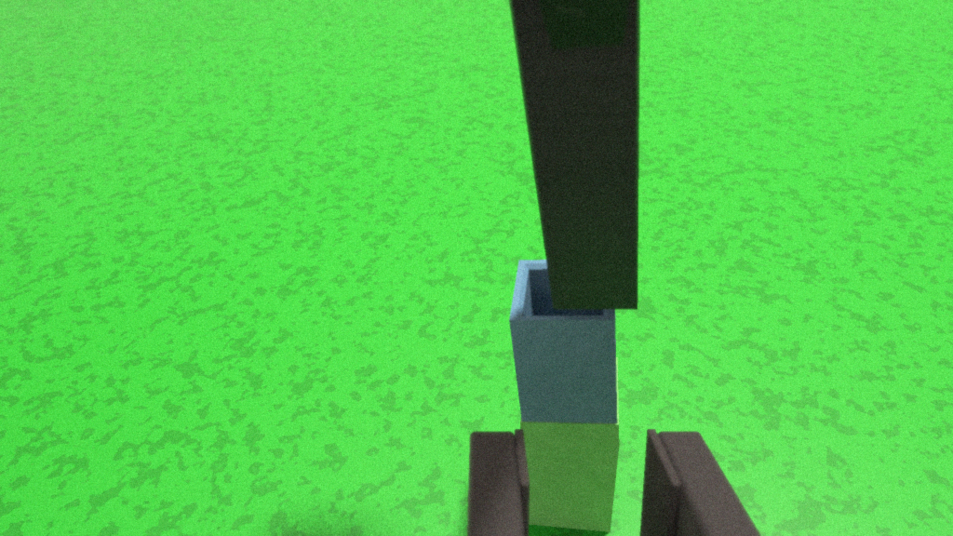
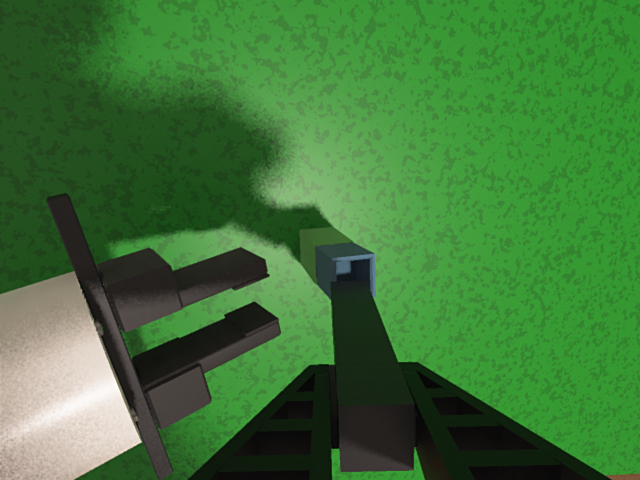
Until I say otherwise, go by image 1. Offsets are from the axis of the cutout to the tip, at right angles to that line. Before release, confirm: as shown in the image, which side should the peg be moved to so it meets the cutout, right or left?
Left

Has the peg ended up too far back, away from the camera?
No

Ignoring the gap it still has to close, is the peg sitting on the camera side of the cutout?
Yes

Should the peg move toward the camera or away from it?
away

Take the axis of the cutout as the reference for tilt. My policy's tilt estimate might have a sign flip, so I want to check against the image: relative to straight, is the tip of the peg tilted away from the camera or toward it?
The tip is tilted away from the camera.

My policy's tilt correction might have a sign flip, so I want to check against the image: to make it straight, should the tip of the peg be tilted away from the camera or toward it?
The tip should be tilted toward the camera.

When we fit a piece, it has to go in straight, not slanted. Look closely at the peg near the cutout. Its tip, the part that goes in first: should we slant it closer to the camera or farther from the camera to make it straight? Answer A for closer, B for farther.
A
